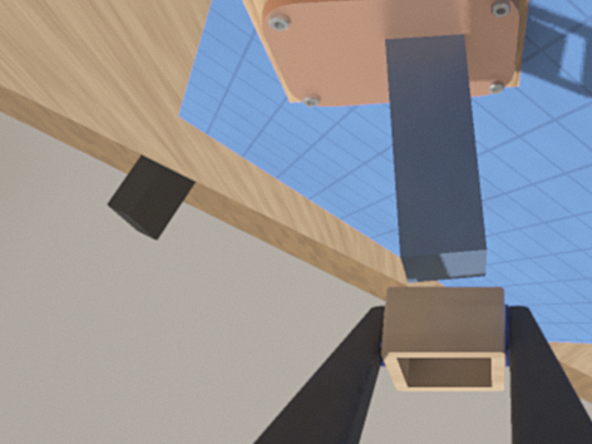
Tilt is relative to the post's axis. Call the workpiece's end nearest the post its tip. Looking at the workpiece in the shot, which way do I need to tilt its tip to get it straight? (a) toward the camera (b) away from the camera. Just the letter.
a

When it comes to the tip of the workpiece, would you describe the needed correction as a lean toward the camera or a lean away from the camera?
Toward

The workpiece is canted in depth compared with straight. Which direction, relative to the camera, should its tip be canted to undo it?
Toward the camera

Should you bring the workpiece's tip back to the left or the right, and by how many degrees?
The left, 6°

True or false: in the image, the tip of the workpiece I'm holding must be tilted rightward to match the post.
False
